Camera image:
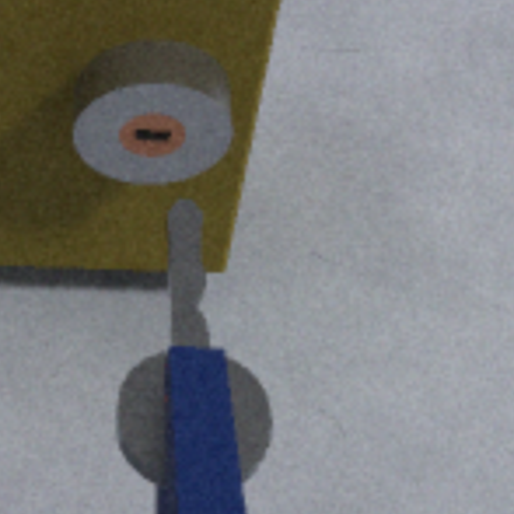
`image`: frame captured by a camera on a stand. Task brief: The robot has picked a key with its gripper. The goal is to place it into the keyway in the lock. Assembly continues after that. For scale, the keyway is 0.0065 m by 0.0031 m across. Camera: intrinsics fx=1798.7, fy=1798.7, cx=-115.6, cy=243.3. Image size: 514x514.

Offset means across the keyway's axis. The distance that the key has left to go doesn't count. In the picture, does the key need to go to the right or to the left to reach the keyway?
It needs to go to the left.

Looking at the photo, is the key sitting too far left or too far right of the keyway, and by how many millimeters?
Too far right, 5.3 mm

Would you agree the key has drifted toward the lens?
Yes

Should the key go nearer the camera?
No

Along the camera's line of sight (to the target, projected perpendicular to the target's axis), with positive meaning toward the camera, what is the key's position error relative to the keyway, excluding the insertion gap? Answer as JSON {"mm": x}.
{"mm": 4.7}
